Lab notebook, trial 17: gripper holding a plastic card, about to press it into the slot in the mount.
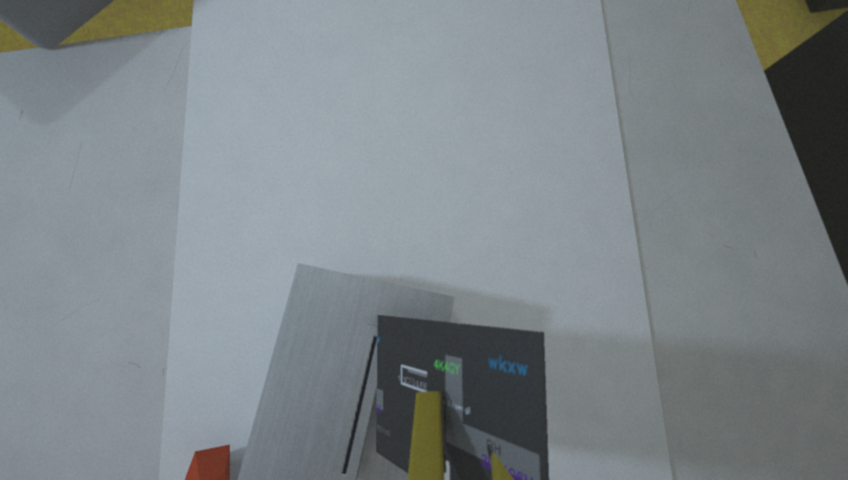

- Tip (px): (377, 381)
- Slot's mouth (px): (360, 403)
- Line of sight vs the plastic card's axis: 30°
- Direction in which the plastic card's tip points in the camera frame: [-0.56, 0.10, 0.82]
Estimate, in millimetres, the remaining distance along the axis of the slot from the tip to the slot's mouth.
Unclear when looking along the axis: probably 0 to 8 mm. A side view would help.
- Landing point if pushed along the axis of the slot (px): (378, 380)
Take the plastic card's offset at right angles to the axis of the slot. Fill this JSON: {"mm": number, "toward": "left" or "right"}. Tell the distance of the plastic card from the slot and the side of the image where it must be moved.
{"mm": 7.2, "toward": "left"}
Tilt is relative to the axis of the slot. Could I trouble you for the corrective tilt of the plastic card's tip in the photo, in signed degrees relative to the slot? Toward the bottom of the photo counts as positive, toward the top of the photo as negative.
+4°
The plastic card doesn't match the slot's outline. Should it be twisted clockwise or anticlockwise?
clockwise
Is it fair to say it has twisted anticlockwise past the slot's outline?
Yes
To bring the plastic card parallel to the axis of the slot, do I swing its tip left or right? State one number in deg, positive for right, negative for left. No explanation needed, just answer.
+32
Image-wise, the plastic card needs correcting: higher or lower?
Lower
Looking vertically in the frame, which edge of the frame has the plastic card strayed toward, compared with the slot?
The top edge
